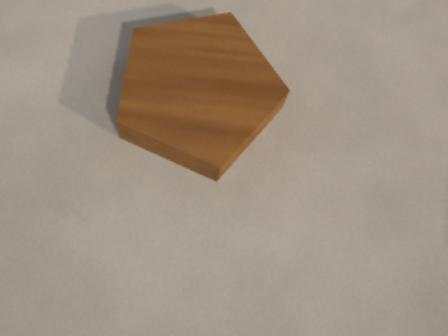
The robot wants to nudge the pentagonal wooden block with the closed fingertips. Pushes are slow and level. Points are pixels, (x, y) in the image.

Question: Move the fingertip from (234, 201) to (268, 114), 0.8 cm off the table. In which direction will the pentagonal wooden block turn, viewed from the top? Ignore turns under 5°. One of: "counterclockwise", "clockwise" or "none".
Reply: counterclockwise
